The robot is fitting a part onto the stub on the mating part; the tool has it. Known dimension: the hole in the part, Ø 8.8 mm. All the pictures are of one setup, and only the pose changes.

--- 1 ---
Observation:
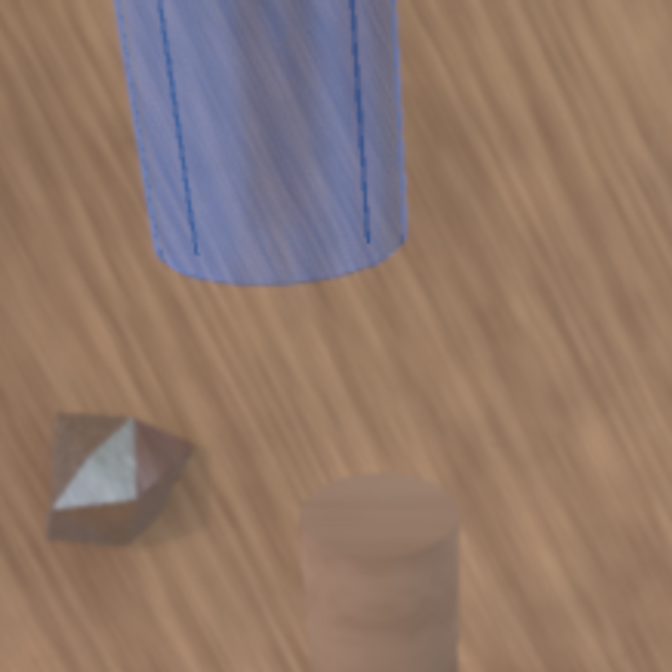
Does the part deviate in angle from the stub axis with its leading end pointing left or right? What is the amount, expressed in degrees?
2° right
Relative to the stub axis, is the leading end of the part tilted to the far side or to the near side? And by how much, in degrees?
1° to the near side
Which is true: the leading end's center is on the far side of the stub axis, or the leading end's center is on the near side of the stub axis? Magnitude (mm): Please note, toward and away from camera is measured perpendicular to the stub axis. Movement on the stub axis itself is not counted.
6.2 mm to the far side
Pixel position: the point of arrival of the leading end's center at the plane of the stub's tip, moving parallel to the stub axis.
x=298, y=458

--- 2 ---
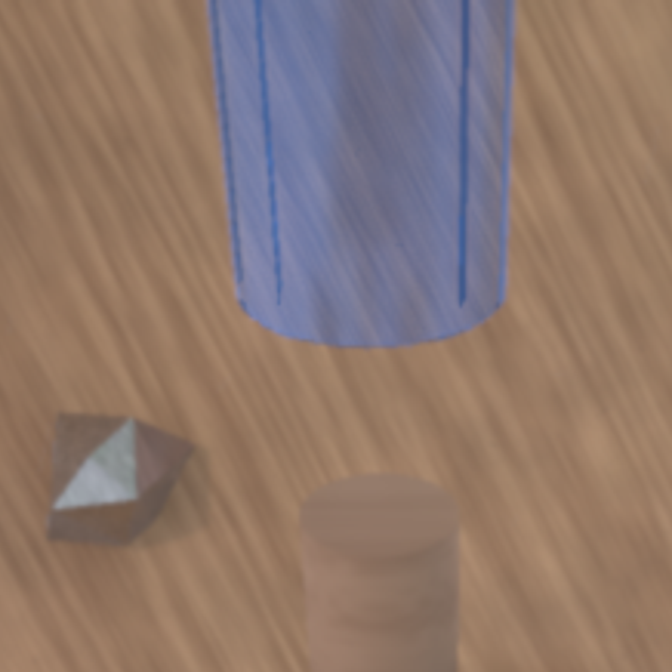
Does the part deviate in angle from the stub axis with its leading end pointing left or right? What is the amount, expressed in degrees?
0°
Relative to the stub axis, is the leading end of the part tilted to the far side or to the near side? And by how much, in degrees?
0°
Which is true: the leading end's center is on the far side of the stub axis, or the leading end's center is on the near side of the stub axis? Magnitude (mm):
0.0 mm
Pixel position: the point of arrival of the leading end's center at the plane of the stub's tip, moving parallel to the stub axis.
x=379, y=512

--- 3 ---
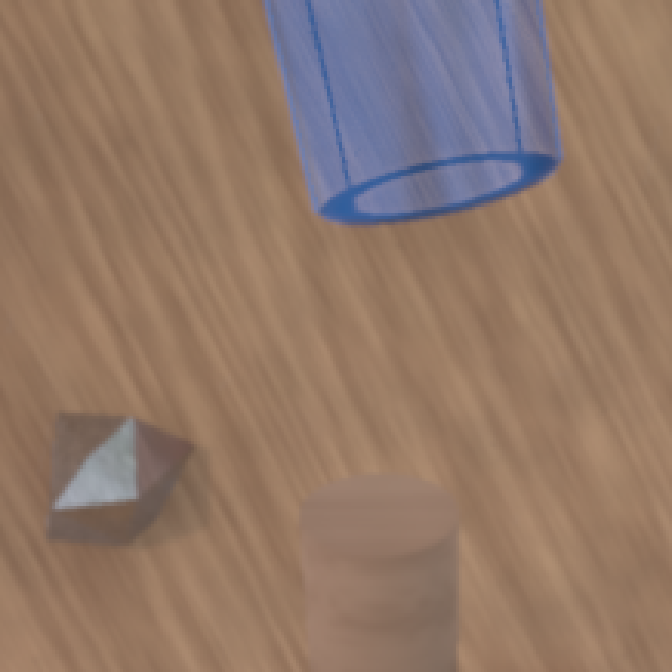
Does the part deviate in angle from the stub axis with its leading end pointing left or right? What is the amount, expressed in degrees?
11° right
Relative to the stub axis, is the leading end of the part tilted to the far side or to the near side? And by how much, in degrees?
6° to the near side
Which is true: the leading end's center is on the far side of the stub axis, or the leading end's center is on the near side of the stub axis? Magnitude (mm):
6.8 mm to the far side
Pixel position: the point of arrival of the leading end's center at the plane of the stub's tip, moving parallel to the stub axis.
x=438, y=449

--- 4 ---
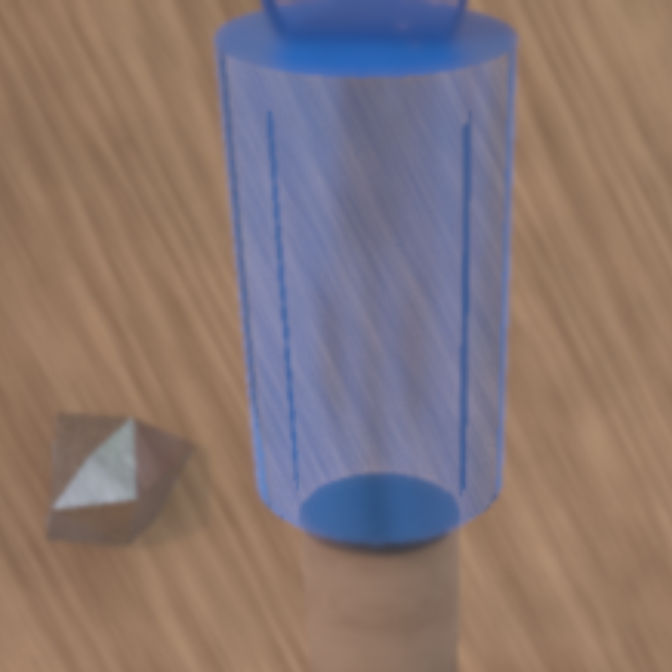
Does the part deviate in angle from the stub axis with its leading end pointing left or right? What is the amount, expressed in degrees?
0°
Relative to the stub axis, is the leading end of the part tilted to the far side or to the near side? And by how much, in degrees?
0°
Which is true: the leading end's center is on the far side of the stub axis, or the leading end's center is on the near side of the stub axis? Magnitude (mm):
0.1 mm to the near side
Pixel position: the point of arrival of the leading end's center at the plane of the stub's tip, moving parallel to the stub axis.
x=381, y=513

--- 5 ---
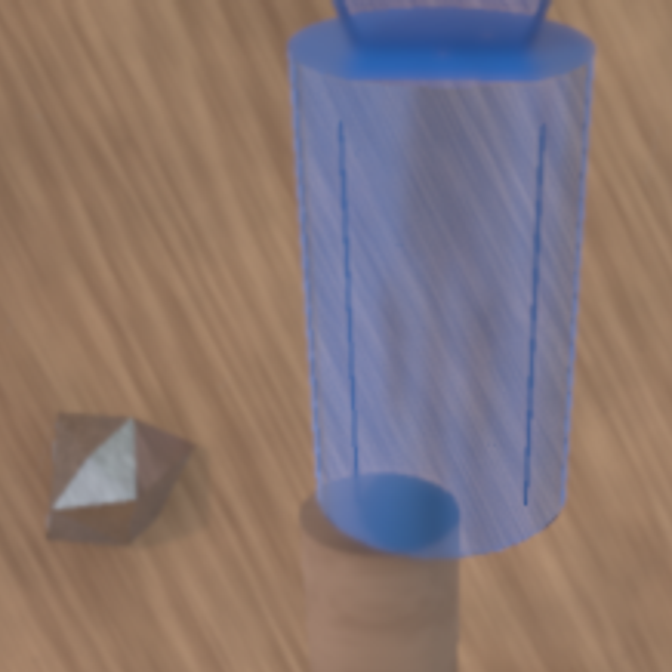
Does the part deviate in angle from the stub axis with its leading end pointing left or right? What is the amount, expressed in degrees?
0°
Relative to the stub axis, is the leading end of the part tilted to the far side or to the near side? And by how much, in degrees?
0°
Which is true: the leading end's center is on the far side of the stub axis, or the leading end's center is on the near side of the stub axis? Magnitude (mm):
1.3 mm to the near side
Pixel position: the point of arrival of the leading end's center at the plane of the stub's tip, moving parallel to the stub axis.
x=441, y=525
